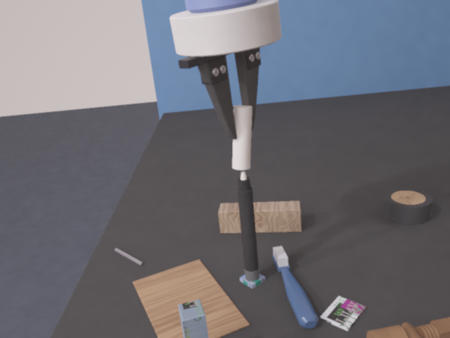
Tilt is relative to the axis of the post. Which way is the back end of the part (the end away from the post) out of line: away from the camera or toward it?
Away from the camera
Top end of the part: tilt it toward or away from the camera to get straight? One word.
toward
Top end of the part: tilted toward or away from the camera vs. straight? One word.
away
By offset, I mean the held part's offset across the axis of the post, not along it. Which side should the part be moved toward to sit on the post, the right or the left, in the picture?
right
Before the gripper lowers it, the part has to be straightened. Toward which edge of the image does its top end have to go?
Left
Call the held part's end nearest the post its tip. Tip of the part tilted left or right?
Left
